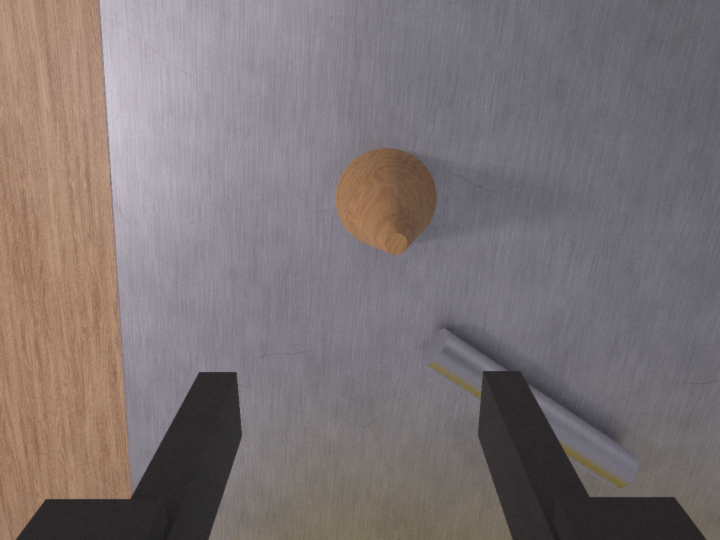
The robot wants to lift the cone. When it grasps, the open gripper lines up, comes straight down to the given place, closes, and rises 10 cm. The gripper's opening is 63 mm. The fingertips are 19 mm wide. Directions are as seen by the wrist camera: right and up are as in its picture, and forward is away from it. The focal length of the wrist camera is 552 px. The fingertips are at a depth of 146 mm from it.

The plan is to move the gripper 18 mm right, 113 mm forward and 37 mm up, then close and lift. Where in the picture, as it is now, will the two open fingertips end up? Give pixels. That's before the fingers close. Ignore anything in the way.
[330, 264] and [465, 264]

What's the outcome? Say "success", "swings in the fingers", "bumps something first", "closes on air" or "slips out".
closes on air

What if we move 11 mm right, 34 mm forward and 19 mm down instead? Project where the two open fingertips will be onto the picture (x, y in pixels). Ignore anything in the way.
[296, 435] and [490, 434]

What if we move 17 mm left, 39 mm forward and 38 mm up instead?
[215, 260] and [403, 260]

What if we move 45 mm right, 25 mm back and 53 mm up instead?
[423, 186] and [711, 186]

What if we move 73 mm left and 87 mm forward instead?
[112, 352] and [261, 352]

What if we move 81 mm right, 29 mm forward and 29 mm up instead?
[517, 286] and [716, 286]

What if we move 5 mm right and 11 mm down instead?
[260, 445] and [498, 444]

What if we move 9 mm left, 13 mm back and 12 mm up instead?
[192, 363] and [454, 362]
